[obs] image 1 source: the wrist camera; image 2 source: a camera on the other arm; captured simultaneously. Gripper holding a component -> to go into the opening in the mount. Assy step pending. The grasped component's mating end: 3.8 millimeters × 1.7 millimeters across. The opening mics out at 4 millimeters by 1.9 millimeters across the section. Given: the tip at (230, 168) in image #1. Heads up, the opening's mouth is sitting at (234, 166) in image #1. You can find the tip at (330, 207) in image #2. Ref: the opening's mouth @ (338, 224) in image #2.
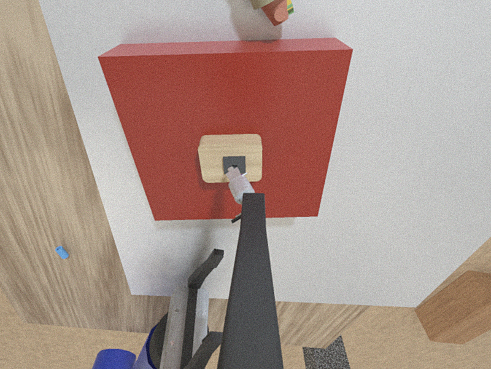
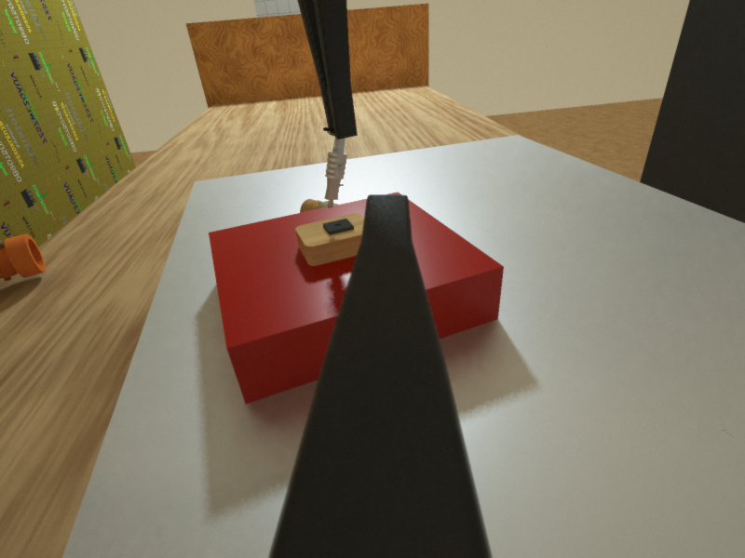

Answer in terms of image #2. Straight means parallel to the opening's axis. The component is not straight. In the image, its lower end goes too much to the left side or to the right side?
left

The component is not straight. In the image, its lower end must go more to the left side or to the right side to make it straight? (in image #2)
right

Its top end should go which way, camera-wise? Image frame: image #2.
Toward the camera.

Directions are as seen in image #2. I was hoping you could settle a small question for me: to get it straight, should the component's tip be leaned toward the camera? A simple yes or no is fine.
No

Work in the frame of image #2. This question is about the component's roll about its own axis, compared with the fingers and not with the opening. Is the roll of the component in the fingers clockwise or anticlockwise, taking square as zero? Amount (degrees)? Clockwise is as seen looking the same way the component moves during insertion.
Unclear from this view: somewhere between 2 degrees anticlockwise and 52 degrees anticlockwise. I'd look again from closer, or from another side.

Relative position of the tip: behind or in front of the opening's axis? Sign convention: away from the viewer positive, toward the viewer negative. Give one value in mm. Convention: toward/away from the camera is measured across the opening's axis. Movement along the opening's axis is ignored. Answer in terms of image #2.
+4

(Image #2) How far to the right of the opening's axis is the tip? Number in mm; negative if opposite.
-3

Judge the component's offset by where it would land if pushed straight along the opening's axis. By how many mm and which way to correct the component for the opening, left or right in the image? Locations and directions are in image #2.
3 mm right

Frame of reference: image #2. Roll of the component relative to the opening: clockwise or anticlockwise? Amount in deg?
Unclear from this view: probably between 21 degrees clockwise and 29 degrees anticlockwise. I'd look again from closer, or from another side.

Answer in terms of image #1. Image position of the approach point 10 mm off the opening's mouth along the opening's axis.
(234, 174)

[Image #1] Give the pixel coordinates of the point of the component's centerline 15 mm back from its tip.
(236, 180)

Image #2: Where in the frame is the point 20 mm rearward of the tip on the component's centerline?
(335, 173)

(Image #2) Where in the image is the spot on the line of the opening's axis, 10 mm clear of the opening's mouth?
(336, 209)

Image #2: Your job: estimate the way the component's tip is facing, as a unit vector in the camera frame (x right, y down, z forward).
[-0.18, 0.91, 0.37]

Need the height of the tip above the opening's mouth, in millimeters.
10 mm

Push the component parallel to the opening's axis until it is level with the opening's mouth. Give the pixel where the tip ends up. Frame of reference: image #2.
(332, 222)

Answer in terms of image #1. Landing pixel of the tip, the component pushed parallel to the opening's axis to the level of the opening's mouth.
(230, 160)
